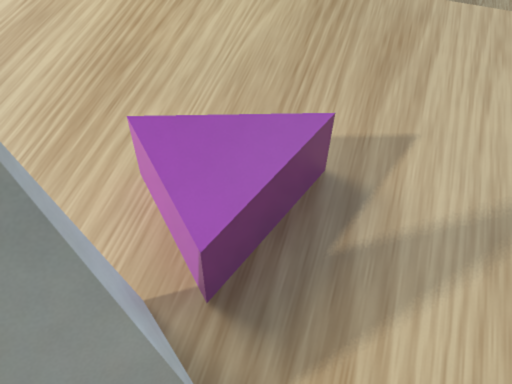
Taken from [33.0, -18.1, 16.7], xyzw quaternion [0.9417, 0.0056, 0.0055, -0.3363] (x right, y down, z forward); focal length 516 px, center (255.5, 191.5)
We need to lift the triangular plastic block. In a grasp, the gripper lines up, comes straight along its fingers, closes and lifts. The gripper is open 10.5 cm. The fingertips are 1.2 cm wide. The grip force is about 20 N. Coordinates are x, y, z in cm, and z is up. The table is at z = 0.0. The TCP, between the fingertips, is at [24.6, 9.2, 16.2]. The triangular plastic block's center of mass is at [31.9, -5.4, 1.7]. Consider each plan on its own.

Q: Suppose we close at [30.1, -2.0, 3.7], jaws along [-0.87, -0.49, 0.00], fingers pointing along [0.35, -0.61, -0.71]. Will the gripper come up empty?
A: Yes

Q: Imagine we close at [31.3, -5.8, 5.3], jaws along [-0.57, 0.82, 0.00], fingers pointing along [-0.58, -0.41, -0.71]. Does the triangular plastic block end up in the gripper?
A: No.
